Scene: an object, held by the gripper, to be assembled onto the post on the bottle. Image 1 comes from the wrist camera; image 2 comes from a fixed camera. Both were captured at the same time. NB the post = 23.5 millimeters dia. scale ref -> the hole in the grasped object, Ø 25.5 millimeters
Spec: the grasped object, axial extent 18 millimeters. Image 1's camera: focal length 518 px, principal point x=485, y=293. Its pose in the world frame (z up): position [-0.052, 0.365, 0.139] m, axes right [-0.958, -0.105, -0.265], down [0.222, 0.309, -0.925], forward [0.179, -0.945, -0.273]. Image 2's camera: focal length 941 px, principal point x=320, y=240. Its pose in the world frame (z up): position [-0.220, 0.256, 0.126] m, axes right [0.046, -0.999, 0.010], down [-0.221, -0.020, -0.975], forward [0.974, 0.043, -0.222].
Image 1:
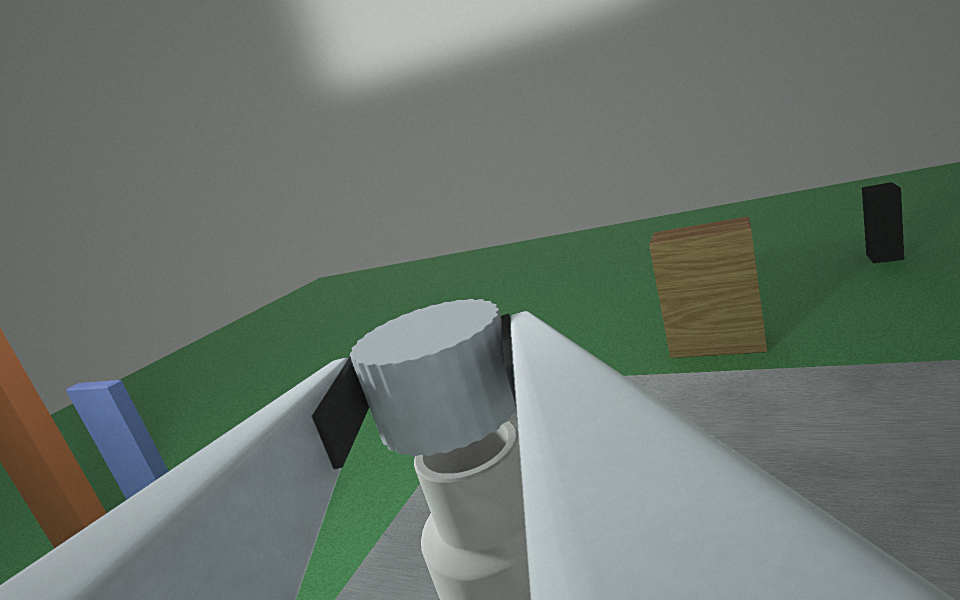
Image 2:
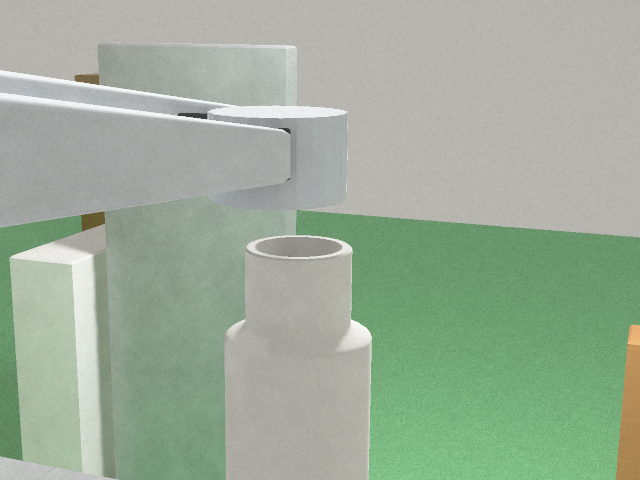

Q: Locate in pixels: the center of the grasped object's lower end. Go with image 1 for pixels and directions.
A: x=451, y=410

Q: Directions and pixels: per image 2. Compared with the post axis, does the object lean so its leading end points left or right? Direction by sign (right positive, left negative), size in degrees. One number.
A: 0

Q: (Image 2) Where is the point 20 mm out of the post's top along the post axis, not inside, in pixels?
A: x=298, y=155

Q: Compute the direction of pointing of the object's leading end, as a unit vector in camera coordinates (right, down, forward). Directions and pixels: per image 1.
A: [0.27, 0.92, 0.27]

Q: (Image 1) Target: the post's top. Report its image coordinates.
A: x=465, y=444

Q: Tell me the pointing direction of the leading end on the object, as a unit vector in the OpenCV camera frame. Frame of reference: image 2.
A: [-0.01, 0.98, 0.22]

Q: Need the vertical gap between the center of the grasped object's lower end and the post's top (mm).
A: 11.0

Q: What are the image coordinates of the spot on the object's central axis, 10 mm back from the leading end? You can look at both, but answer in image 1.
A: x=437, y=366

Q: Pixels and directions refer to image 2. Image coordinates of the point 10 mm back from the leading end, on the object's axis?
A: x=278, y=151

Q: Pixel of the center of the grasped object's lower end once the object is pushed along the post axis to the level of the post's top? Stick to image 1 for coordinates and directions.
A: x=466, y=456

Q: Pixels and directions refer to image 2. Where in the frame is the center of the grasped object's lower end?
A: x=278, y=197

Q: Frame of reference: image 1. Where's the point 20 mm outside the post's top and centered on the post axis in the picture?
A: x=438, y=362

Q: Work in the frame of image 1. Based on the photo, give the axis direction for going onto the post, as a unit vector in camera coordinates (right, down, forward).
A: [0.27, 0.92, 0.27]

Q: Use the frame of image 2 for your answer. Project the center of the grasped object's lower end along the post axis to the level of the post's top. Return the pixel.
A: x=278, y=247

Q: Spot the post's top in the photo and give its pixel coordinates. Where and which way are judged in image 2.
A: x=298, y=246

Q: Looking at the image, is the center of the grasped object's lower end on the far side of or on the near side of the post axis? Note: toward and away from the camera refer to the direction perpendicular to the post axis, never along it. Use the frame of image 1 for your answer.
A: Near side

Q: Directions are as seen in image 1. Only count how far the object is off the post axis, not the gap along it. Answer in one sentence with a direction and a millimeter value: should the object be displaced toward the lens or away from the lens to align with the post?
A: It should be displaced 4.4 mm away from the lens.
